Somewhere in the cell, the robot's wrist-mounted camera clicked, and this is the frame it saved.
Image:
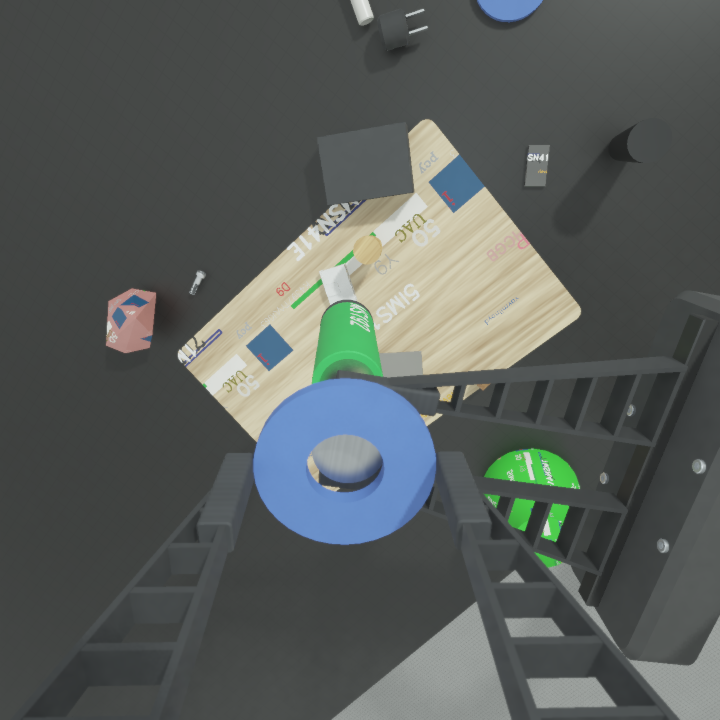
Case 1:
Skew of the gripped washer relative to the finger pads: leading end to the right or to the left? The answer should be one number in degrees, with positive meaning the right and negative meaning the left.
0
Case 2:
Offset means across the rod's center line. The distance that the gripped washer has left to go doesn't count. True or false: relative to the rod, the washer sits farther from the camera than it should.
True
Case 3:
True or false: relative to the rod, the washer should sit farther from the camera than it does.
False
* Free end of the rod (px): (348, 451)
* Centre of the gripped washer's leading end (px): (345, 460)
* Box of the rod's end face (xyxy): [311, 418, 385, 483]
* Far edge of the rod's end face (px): (348, 483)
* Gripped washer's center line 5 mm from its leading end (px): (345, 467)
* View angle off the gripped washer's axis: 31°
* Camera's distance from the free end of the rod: 18.7 cm
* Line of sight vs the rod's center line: 30°
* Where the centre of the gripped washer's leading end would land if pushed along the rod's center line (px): (345, 455)
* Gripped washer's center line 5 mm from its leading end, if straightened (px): (345, 467)
